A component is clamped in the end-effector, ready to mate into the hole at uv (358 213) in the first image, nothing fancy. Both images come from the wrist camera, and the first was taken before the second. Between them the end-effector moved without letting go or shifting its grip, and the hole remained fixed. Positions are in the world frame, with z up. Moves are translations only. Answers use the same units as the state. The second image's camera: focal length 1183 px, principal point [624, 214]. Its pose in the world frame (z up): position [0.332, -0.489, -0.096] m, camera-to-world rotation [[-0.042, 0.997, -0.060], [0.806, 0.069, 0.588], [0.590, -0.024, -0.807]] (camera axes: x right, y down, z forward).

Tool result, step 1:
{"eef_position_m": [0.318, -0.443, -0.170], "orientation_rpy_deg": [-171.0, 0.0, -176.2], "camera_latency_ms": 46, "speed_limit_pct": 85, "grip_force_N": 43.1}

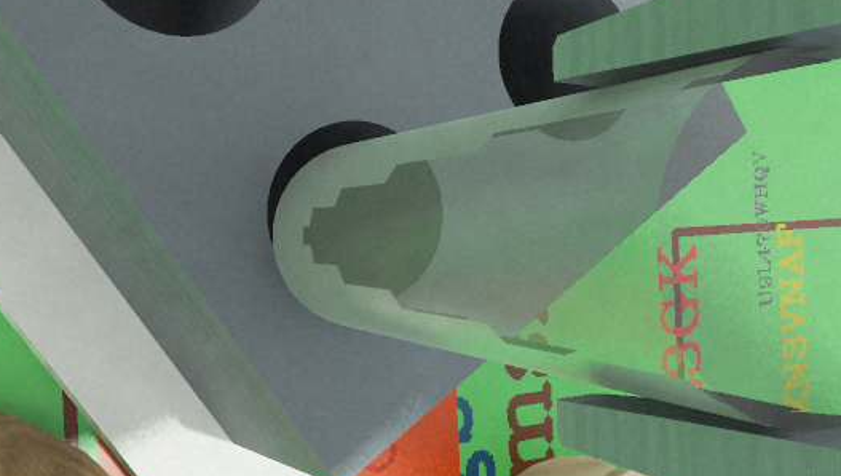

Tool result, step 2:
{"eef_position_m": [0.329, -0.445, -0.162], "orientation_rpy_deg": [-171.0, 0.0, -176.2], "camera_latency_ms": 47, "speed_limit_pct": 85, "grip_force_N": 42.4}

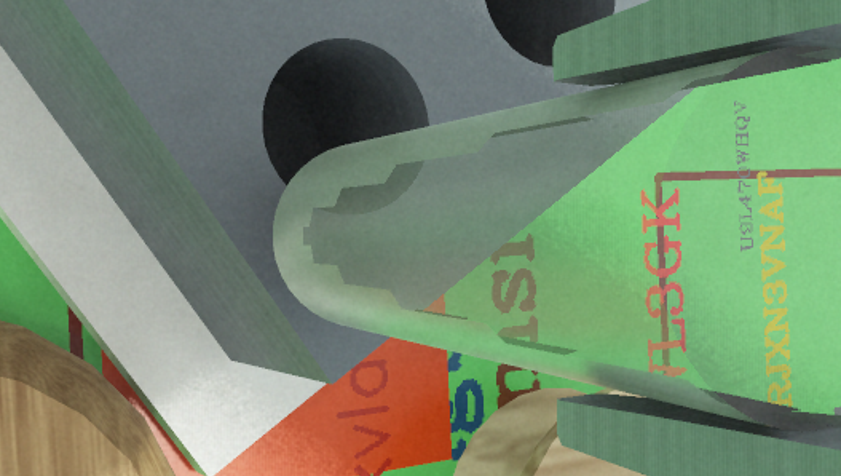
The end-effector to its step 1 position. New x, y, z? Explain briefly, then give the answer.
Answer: Now at [0.329, -0.445, -0.162]
Move by [-0.011, 0.002, -0.008]
x: 0.329 - 0.011 = 0.318
y: -0.445 + 0.002 = -0.443
z: -0.162 - 0.008 = -0.170
Answer: [0.318, -0.443, -0.170]

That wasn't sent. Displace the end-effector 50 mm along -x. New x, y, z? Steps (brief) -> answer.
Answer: Now at [0.329, -0.445, -0.162]
Move by [-0.050, 0.000, 0.000]
x: 0.329 - 0.050 = 0.279
y: -0.445 + 0.000 = -0.445
z: -0.162 + 0.000 = -0.162
Answer: [0.279, -0.445, -0.162]
